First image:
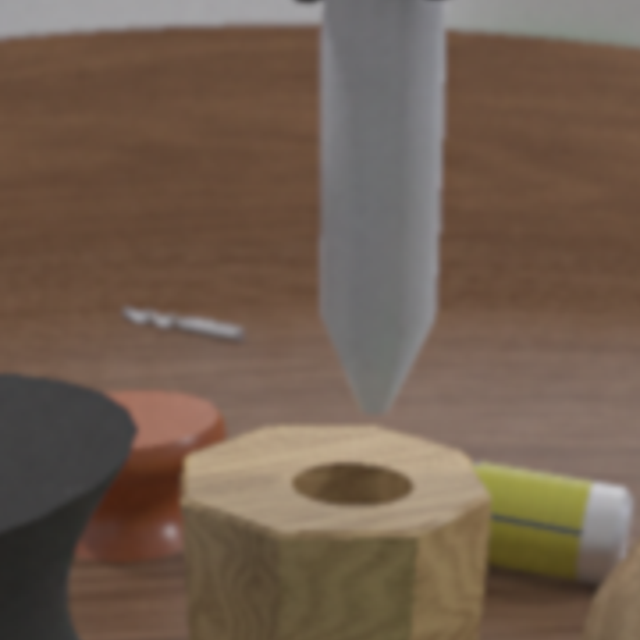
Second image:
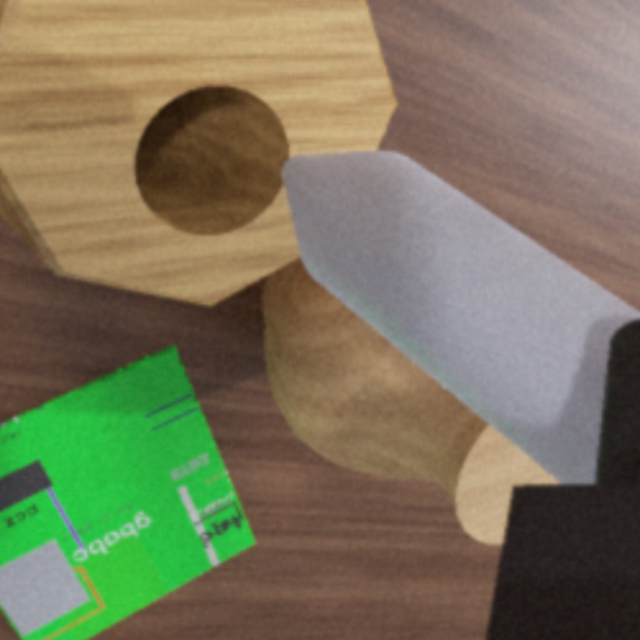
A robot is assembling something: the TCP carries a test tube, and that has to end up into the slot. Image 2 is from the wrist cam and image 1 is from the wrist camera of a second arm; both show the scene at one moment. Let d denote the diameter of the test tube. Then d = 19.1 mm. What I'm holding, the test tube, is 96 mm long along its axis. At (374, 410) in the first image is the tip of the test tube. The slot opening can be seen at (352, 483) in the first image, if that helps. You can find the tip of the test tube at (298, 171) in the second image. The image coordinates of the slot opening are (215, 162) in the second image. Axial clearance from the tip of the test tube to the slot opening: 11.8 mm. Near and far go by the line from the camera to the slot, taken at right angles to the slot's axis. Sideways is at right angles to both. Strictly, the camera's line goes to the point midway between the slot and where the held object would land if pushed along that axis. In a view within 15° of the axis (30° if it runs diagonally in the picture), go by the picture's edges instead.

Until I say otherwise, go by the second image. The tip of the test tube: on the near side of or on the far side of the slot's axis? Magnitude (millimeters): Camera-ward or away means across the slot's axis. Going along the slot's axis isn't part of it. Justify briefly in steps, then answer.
The second image: tip at (298, 171), slot at (215, 162)
The first image: tip at (374, 410), slot at (352, 483)
Let g be the gap along the axis, d the offset away from the second image's camera, and s the offset downward in the second image
s ≈ -5.9 mm
In the second image it looks 8.1 mm out along the axis: 0.54 g + 0.84 d + 0.03 s = 8.1
In the first image it looks 12.9 mm out along the axis: 0.93 g - 0.07 d - 0.36 s = 12.9
Solving: g = 11.8 mm, d = 2.3 mm
So: 2.3 mm to the far side
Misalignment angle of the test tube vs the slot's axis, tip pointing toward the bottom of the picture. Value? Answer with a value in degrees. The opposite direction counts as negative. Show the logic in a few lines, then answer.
Tip at (298, 171)
50 mm back along its center line: (531, 345)
If it were straight, that would be at (531, 345)
The difference has a component of 0.0 px toward the bottom of the picture
At about 9.14 px/mm, that's 0.0 / 9.14 = 0.0 mm
Its back end leans asin(0.0 / 50) = 0° that way
So: 0
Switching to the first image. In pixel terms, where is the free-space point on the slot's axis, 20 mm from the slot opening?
(355, 372)
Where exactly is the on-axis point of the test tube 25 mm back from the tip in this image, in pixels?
(378, 268)
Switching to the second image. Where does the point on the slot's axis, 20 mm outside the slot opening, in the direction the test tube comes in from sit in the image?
(290, 222)
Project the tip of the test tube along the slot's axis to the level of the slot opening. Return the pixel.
(255, 138)
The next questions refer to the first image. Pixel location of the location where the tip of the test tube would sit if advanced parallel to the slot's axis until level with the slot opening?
(372, 473)
